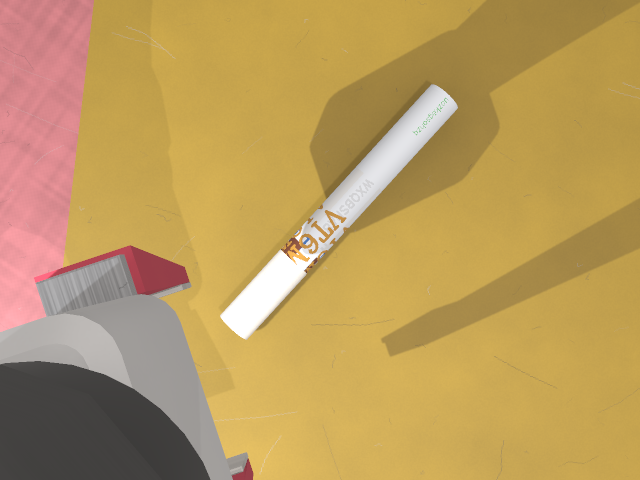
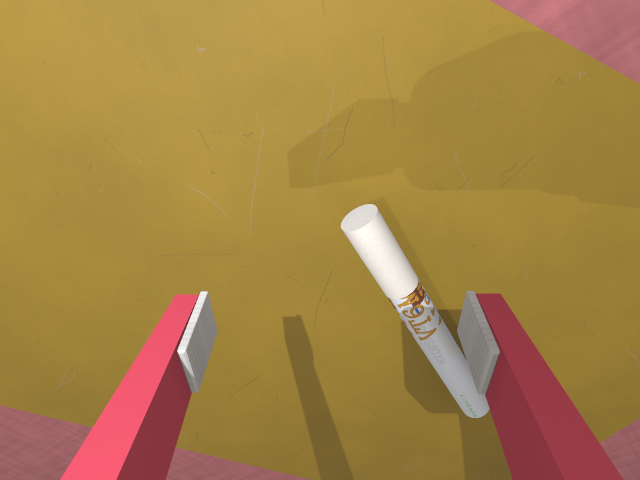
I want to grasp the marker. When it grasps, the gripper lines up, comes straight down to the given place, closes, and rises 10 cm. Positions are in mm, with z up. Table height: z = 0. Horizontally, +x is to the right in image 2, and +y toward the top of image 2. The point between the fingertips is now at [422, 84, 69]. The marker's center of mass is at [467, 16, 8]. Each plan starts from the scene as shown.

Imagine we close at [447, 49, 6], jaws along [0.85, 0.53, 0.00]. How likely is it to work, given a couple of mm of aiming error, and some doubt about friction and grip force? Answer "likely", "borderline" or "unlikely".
likely

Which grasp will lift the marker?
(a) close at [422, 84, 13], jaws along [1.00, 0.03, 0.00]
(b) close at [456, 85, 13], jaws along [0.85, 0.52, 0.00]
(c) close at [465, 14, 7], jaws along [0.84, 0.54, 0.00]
(c)

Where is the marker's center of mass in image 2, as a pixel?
[426, 326]

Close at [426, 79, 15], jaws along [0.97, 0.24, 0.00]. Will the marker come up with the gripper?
No.

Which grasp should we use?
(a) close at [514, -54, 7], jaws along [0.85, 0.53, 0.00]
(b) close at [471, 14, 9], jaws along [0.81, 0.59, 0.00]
(b)

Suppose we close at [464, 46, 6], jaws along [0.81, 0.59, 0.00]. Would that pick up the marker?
Yes

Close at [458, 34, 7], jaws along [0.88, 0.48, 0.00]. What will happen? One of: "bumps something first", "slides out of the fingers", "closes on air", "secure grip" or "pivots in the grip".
secure grip

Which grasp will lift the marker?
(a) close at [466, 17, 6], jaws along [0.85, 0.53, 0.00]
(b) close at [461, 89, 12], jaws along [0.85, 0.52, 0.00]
(a)

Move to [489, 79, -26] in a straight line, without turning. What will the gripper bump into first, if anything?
The marker
